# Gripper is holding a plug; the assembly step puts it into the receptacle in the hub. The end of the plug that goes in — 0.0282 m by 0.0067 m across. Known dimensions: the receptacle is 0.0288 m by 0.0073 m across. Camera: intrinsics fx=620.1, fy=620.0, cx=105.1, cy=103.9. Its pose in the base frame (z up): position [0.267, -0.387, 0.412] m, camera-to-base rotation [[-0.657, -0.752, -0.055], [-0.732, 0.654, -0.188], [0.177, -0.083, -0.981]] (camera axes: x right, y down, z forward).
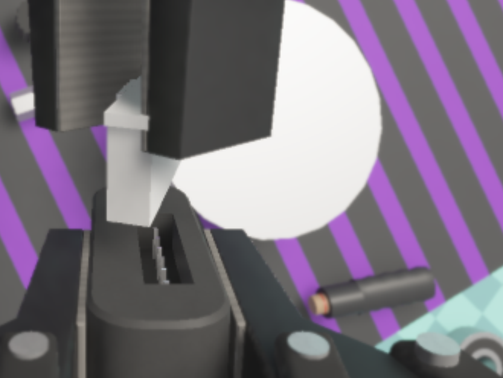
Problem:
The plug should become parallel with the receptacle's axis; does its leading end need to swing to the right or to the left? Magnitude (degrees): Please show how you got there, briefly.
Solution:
Leading end at [149, 187]
10 mm back along its center line: [150, 133]
If it were straight, that would be at [149, 130]
The difference has a component of 0.9 px to the right
At about 5.93 px/mm, that's 0.9 / 5.93 = 0.2 mm
Its rear end leans asin(0.2 / 10) = 1° that way, so its leading end points to the left
Final answer: 1° right

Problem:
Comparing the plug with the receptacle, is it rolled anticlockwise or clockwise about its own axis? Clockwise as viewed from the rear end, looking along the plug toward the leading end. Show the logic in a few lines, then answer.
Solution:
Across its leading end, its midline runs from [130, 184] to [168, 190]
Matched to the receptacle, that would run from [129, 187] to [168, 187]
So it's rolled about 17° clockwise
Final answer: clockwise

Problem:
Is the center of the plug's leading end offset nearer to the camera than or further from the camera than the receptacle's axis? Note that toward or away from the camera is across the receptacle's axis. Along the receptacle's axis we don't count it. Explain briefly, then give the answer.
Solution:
Leading end at [149, 187], receptacle at [160, 244]
Gap along the axis ≈ 8.2 mm
Pushed straight in, it lands at [148, 232]
Its miss has a component of 11.1 px further from the camera
Scale that way ≈ 2.28 px/mm
Offset = 11.1 / 2.28 = 4.9 mm
Final answer: further

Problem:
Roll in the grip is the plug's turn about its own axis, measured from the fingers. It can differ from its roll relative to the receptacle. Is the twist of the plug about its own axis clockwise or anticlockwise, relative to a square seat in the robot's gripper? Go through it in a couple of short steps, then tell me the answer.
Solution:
Across its leading end, its midline runs from [130, 184] to [168, 190]
Square in the fingers, that would run from [135, 181] to [163, 193]
So it's rolled about 30° anticlockwise
Final answer: anticlockwise

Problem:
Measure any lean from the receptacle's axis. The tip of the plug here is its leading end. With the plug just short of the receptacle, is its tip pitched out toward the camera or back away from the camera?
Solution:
Back away from the camera

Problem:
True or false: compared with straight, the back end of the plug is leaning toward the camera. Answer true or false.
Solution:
true

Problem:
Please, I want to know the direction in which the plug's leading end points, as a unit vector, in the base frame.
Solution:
[-0.73, 0.57, -0.38]

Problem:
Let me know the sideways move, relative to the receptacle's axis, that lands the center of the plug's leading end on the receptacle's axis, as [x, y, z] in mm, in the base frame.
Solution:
[-1.5, 0.3, 5.1]

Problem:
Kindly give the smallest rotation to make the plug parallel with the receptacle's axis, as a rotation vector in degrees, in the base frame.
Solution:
[5, 5, -1]
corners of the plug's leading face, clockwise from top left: [149, 155], [183, 159], [149, 228], [106, 222]
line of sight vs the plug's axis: 65°
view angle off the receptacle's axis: 67°
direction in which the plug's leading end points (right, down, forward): [0.00, 0.95, 0.30]
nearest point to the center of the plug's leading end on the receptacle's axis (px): [161, 196]
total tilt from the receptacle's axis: 7°
